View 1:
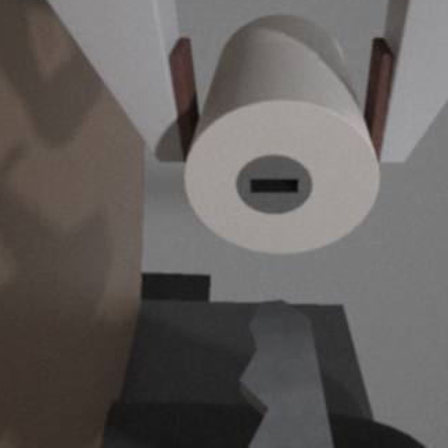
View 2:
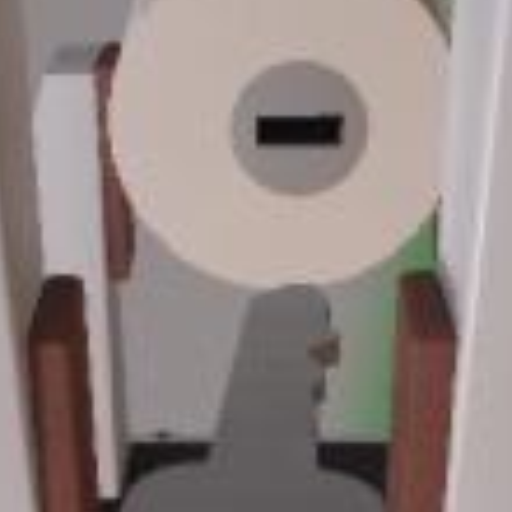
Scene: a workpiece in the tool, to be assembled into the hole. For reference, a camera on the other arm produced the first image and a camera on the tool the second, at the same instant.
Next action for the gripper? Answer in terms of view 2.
Tilt the workpiece's back end 6° right, pivoting on its leading end. Move the workpiece 4.6 mm towards the camera. Then push it straight in.
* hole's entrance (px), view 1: (274, 185)
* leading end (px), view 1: (271, 307)
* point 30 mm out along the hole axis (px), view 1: (270, 338)
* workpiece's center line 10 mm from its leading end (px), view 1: (280, 392)
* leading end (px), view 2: (301, 297)
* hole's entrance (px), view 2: (299, 130)
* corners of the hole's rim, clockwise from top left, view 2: (255, 115), (343, 114), (342, 145), (255, 146)
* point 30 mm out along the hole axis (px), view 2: (304, 256)
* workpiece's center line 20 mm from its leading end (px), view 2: (277, 415)
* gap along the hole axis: 28.8 mm
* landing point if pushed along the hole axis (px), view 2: (296, 173)
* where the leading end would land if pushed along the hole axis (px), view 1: (275, 166)
